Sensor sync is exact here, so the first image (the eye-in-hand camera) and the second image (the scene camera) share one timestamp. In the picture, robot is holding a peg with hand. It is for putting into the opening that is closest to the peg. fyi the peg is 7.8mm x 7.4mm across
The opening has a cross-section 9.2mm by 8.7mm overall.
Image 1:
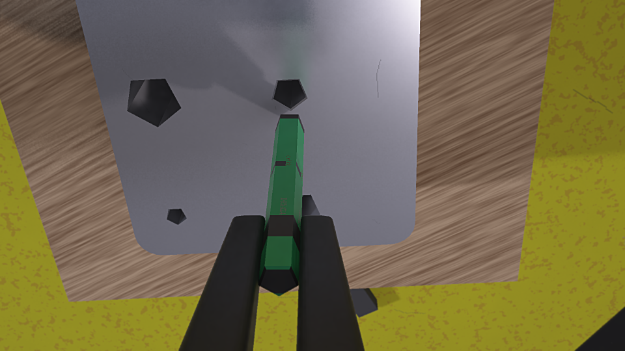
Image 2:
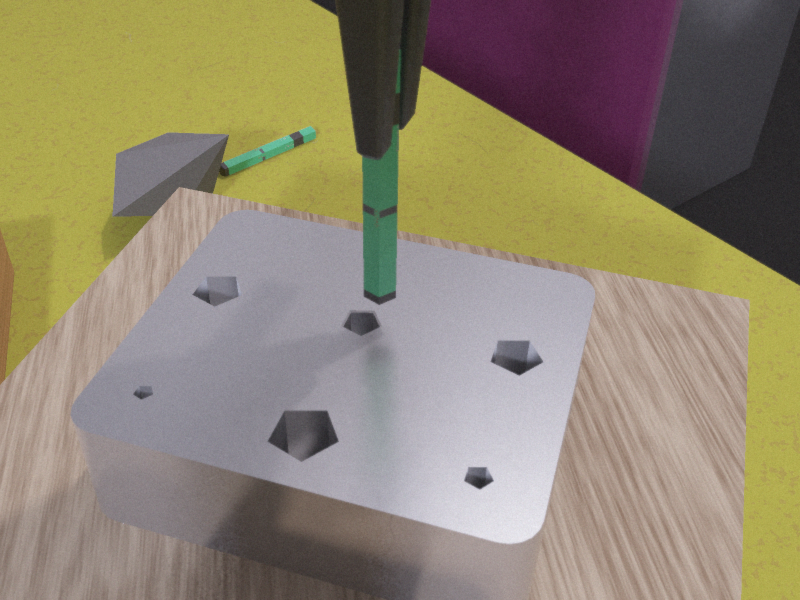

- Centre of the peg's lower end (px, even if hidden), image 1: (289, 124)
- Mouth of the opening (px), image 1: (289, 93)
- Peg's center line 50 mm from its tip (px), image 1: (281, 234)
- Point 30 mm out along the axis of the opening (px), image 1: (284, 144)
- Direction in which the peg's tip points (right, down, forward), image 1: [0.00, -0.51, 0.86]
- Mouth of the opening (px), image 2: (361, 321)
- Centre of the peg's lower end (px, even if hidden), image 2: (380, 295)
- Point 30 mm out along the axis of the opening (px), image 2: (360, 224)
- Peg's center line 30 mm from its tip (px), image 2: (380, 191)
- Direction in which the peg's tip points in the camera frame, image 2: [-0.02, 0.76, 0.65]
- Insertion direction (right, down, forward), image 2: [-0.02, 0.76, 0.65]
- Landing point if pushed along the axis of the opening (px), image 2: (380, 325)
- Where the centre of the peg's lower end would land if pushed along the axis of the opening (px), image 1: (291, 109)

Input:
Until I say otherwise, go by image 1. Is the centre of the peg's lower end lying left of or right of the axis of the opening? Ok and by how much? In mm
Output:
Right, 0.9 mm

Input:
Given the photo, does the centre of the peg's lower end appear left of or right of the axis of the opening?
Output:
Right

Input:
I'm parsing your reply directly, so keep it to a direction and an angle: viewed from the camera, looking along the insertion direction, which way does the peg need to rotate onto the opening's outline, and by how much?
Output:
counterclockwise 3°

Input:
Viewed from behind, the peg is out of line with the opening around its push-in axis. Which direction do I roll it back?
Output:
Counterclockwise

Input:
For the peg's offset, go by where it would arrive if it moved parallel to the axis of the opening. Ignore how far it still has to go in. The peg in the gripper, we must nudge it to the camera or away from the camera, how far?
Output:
To the camera, 4.7 mm.

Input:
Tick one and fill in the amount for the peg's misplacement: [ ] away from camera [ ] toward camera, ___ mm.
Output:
Away from camera, 4.7 mm

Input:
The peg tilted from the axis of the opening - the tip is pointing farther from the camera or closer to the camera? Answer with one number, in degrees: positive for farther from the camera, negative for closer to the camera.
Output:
0
